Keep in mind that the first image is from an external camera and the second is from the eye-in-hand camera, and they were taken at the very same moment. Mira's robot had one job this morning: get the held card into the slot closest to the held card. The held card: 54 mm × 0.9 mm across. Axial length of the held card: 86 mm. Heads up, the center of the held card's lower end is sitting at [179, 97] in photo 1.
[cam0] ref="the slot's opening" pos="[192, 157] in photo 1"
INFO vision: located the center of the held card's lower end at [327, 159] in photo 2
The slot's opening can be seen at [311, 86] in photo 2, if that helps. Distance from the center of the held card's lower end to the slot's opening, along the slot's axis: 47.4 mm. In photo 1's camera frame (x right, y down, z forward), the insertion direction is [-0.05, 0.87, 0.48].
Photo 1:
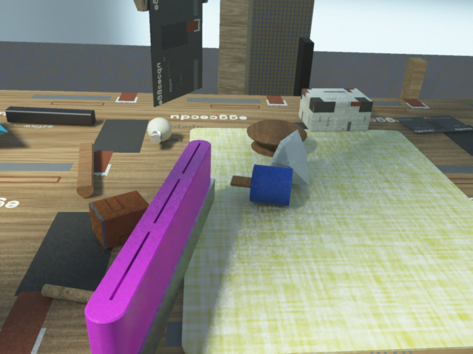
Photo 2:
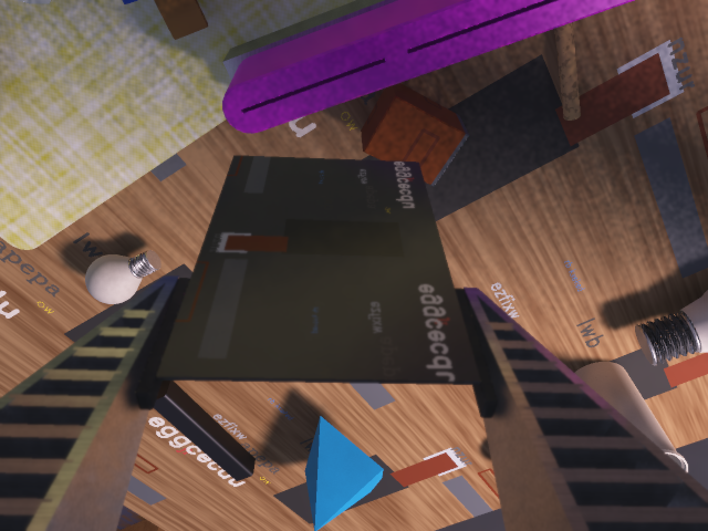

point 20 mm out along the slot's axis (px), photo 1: [191, 132]
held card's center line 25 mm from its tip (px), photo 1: [178, 61]
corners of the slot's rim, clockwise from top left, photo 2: [243, 109], [381, 59], [383, 63], [245, 112]
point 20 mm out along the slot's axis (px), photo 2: [309, 106]
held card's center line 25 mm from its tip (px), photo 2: [325, 201]
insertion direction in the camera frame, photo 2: [-0.03, -0.59, 0.81]
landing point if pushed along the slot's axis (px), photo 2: [328, 103]
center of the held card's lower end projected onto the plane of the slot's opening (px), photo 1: [180, 157]
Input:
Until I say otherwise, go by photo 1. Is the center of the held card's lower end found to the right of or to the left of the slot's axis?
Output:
left
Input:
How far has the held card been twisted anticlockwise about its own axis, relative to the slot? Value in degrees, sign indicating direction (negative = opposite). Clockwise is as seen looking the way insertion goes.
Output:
-22.1
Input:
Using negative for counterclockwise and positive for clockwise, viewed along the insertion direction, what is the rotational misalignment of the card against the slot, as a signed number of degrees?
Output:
+22.1°
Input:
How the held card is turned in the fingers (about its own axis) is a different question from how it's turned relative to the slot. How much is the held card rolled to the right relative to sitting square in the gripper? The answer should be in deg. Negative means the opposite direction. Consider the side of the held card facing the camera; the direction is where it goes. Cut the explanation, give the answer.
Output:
1.0
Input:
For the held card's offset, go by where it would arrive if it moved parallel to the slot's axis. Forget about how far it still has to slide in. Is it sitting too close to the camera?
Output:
Yes
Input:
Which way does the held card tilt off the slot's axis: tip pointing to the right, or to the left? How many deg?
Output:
0.0°
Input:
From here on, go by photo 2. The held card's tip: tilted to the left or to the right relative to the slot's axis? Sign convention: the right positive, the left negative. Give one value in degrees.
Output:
0.0
